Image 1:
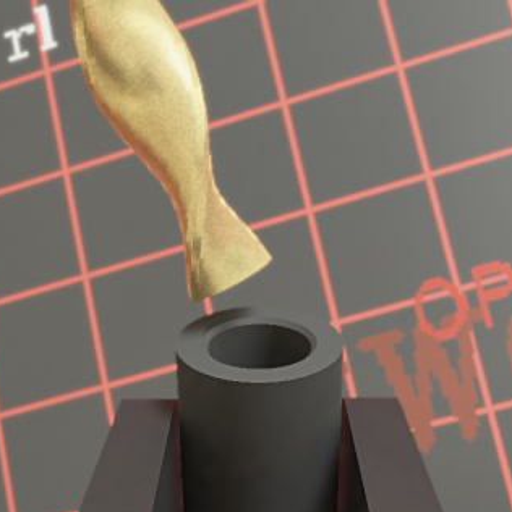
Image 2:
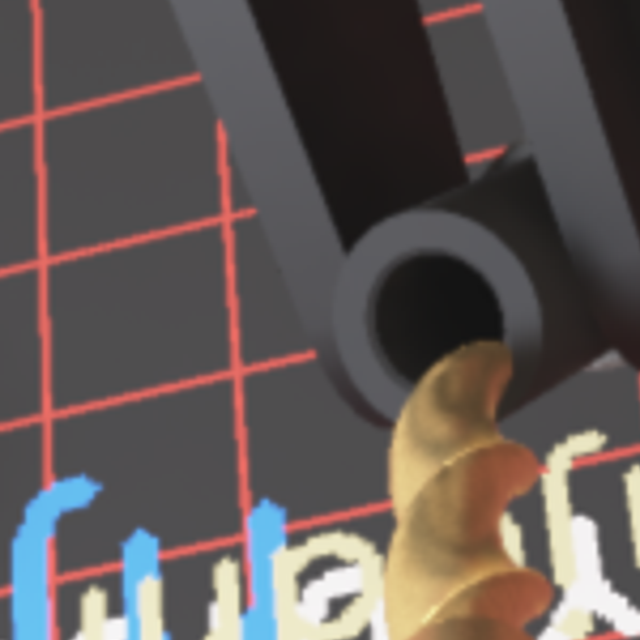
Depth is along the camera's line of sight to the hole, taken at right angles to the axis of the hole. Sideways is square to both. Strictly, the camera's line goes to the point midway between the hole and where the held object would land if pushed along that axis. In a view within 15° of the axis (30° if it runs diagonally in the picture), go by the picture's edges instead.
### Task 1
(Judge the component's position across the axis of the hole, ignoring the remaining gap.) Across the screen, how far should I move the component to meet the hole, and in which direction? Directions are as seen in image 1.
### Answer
2 mm to the right
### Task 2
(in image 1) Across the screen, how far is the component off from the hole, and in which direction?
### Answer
2 mm to the left
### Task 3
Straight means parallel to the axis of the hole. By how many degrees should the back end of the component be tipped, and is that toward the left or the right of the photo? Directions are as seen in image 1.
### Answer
22°, toward the right.
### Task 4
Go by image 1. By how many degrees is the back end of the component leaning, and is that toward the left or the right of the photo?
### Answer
22°, toward the left.
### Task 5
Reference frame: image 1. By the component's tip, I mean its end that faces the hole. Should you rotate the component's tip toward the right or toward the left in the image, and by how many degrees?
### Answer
Toward the left, 22°
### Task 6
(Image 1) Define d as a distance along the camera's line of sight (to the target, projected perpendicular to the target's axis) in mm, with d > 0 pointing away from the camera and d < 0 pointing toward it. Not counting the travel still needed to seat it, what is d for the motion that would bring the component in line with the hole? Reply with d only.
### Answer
-4
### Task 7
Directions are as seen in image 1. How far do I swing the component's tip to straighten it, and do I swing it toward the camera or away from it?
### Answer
8°, away from the camera
